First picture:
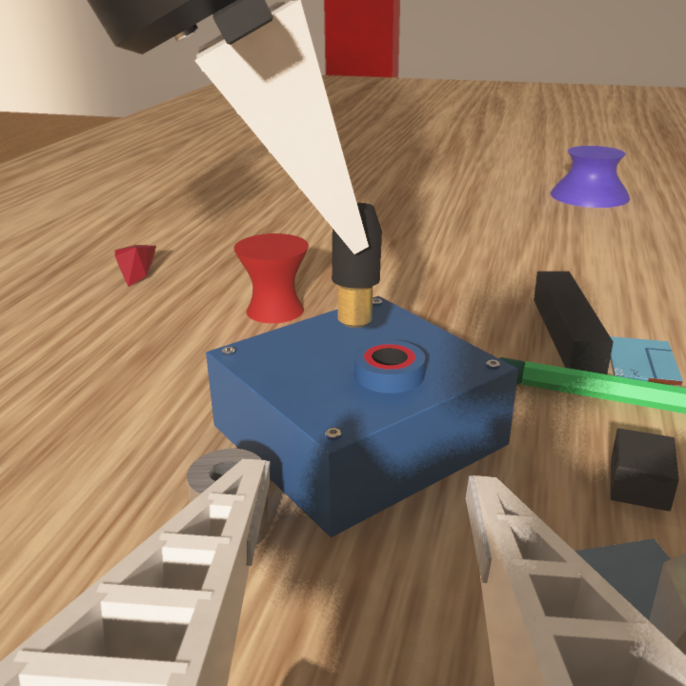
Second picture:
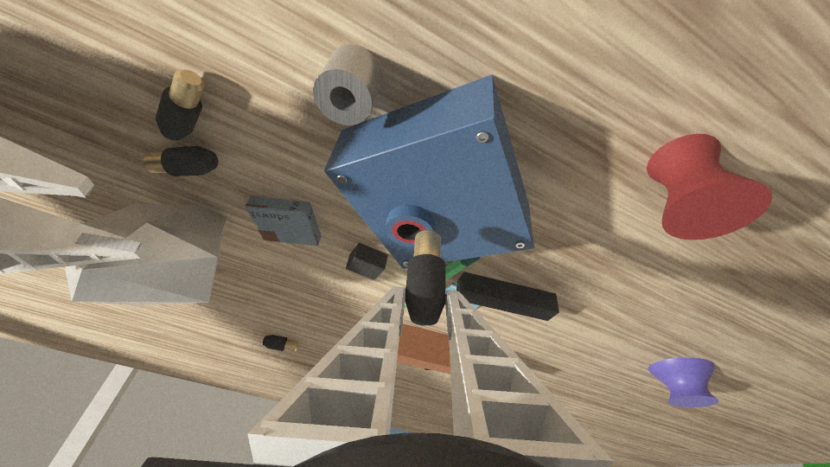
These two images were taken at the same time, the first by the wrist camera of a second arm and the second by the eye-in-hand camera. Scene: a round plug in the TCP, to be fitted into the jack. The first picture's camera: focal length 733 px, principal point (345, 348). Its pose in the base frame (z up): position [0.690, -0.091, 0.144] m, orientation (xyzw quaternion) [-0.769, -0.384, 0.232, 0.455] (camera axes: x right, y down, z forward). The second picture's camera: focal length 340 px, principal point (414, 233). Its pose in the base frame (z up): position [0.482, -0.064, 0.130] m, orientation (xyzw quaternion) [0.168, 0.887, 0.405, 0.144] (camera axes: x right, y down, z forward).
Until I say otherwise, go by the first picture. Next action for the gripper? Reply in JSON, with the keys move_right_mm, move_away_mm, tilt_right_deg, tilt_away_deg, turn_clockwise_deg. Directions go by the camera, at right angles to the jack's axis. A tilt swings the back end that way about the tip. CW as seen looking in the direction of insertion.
{"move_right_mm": 10.7, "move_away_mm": -6.5, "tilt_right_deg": -1, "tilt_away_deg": -4, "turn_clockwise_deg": 0}
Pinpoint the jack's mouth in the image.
(389, 356)
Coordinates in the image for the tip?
(354, 323)
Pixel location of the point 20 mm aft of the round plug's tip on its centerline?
(356, 260)
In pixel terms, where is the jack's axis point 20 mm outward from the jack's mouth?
(391, 296)
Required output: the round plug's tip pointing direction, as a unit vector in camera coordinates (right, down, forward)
[-0.02, 0.91, 0.42]
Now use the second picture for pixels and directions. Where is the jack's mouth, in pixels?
(409, 232)
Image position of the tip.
(428, 235)
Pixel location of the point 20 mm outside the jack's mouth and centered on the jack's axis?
(402, 270)
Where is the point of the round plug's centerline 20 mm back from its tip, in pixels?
(426, 278)
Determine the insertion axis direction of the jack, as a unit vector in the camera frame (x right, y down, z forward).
[0.12, -0.77, 0.63]
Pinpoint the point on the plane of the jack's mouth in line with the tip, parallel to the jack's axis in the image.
(430, 220)
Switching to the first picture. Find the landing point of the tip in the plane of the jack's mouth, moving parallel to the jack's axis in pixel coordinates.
(354, 345)
